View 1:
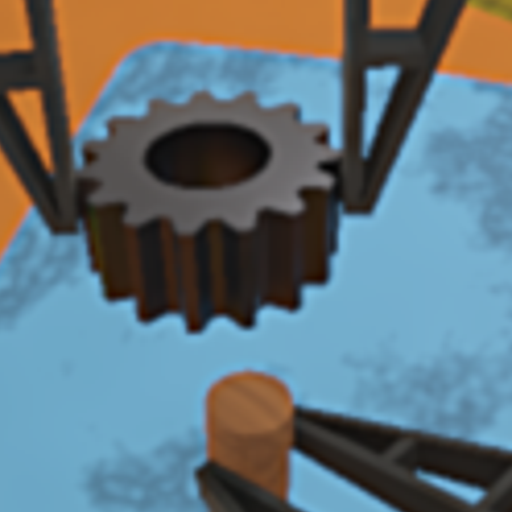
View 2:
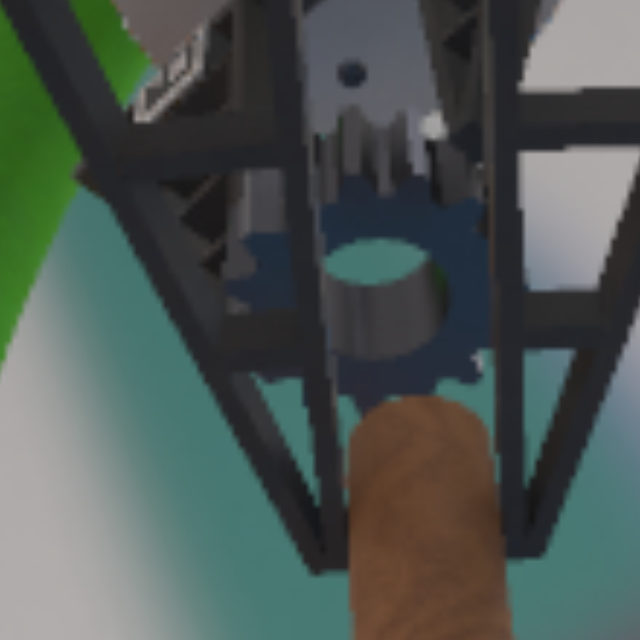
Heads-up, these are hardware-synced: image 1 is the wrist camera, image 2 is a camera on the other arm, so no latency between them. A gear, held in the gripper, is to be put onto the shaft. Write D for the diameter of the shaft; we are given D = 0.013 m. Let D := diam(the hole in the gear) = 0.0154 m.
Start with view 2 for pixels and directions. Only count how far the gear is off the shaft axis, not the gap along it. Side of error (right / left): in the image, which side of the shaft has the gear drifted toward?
Left
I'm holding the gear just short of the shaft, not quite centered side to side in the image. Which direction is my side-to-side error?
Leftward.
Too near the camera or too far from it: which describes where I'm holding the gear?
Too far from it.
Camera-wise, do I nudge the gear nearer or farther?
nearer
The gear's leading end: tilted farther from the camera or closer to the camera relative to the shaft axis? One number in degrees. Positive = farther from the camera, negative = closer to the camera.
-1
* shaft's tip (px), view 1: (249, 401)
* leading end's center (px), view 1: (213, 251)
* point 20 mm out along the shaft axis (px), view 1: (249, 295)
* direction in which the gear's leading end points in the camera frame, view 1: [0.02, 0.66, 0.75]
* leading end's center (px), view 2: (376, 301)
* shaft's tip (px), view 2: (419, 450)
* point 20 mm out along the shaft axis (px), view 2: (410, 318)
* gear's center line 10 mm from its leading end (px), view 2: (372, 250)
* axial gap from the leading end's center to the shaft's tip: 27.7 mm
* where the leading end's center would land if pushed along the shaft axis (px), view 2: (383, 477)
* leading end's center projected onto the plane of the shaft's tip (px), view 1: (217, 403)
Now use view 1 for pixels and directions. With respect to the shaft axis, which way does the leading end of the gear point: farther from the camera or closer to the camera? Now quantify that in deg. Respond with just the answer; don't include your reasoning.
0°
